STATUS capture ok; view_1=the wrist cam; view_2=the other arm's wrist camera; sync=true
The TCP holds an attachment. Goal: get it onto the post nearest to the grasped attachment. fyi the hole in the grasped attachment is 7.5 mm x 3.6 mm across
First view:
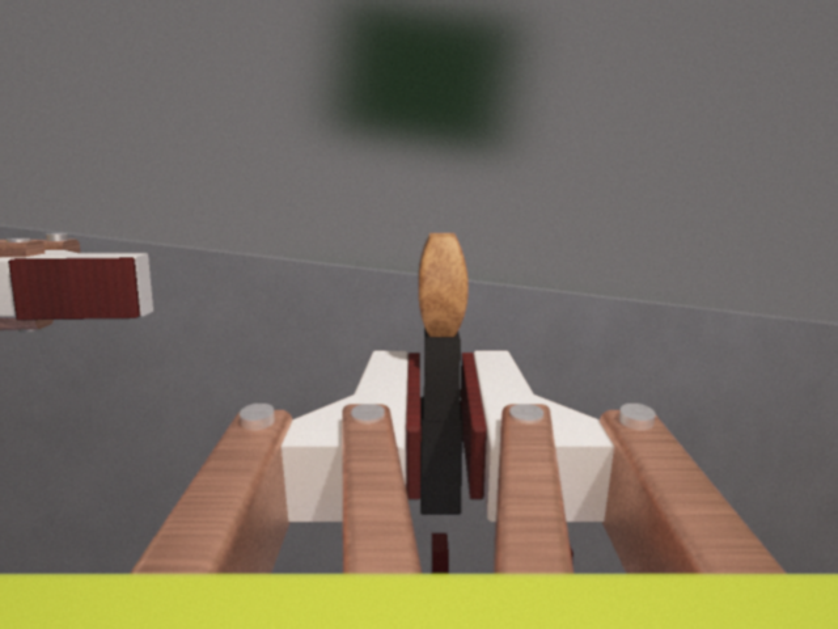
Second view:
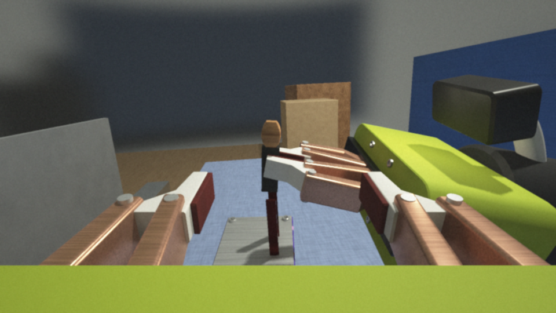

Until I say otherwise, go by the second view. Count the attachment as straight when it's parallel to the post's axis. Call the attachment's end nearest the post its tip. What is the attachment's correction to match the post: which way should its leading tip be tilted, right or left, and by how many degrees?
Right, 5 degrees

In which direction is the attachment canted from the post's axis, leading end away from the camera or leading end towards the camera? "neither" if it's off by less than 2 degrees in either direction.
neither

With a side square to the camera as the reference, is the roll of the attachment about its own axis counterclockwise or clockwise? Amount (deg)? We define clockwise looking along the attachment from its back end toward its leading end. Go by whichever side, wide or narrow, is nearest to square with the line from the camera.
Unclear from this view: probably between 23 degrees clockwise and 6 degrees counterclockwise. I'd look again from closer, or from another side.
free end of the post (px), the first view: (439, 542)
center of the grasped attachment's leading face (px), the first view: (439, 499)
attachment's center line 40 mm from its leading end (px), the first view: (442, 283)
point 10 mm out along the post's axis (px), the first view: (440, 490)
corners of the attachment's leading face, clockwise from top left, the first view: (420, 484), (457, 484), (461, 516), (420, 516)
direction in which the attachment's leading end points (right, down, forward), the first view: [0.00, 0.97, 0.23]
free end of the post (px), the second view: (270, 199)
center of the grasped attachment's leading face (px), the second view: (269, 189)
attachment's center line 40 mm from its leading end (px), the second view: (271, 133)
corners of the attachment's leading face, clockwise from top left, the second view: (262, 186), (277, 187), (277, 192), (261, 191)
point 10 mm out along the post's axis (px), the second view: (269, 187)
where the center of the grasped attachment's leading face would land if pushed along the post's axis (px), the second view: (270, 200)
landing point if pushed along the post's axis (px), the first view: (439, 541)
